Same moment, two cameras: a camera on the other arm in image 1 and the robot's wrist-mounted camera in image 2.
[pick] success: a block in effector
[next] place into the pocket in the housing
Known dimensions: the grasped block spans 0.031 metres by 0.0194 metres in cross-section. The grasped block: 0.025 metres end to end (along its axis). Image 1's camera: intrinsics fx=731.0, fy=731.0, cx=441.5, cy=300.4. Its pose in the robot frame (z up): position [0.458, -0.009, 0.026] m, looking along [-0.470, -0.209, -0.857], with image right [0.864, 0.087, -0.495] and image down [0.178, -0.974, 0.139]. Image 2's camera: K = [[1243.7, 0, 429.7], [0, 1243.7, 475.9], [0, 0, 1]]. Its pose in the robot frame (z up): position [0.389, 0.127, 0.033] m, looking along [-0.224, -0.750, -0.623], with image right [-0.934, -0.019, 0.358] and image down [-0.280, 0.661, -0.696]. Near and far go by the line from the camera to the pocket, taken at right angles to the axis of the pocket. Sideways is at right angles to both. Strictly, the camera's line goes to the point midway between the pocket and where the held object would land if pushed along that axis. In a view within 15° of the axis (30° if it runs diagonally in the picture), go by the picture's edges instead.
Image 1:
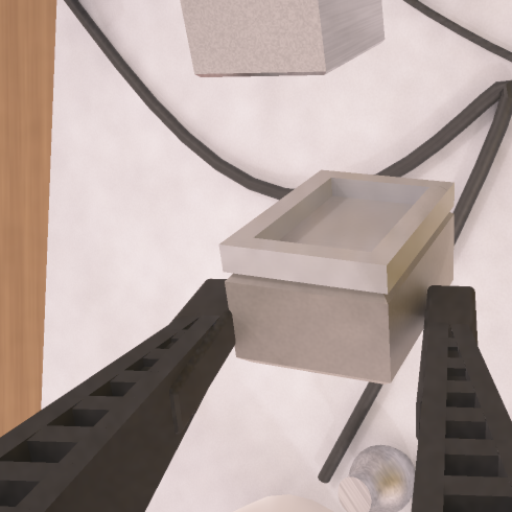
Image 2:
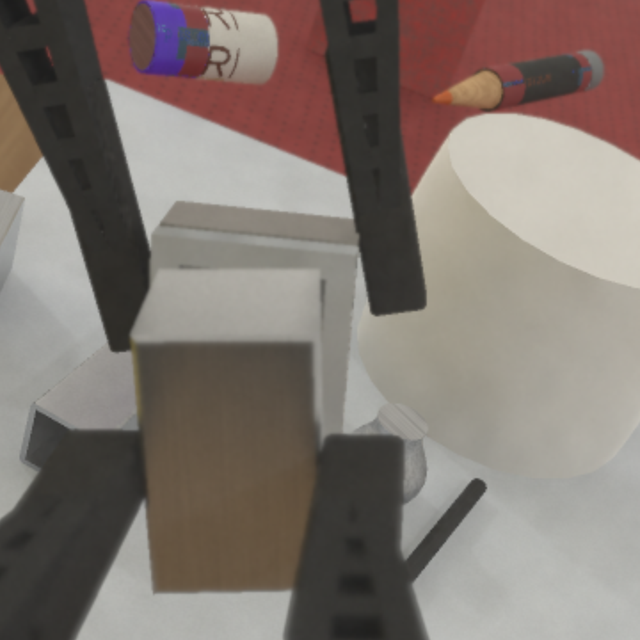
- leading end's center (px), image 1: x=299, y=58
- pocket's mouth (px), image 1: x=348, y=210
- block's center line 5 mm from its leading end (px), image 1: x=295, y=24
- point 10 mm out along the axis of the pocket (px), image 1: x=345, y=157
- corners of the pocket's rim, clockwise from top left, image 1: x=253, y=237, x=331, y=177, x=429, y=187, x=371, y=252
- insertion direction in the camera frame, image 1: [0.00, 0.88, 0.47]
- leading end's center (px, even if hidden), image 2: x=245, y=387
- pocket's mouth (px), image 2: x=247, y=378
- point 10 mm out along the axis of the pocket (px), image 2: x=239, y=402
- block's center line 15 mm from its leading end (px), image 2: x=237, y=434
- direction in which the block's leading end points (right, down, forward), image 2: [-0.08, -0.43, 0.90]
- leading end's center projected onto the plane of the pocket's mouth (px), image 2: x=267, y=319
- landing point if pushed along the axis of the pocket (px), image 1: x=314, y=227
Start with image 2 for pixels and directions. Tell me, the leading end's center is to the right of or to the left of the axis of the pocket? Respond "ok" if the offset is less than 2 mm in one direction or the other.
ok
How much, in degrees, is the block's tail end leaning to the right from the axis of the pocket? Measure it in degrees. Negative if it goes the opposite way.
+3
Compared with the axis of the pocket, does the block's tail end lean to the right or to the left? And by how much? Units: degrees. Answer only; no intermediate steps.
3° right
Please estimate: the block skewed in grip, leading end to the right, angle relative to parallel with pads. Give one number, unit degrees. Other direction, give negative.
-4
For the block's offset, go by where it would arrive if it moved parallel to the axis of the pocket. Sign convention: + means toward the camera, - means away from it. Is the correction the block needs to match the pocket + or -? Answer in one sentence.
The correction is -.
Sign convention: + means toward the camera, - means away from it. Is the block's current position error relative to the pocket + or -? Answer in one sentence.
The error is +.
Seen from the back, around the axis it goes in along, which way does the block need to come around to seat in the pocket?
Clockwise
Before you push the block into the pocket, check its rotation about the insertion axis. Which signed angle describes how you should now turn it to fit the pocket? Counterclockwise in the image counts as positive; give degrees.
-5°
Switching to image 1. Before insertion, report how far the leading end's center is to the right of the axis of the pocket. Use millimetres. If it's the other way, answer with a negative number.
-6
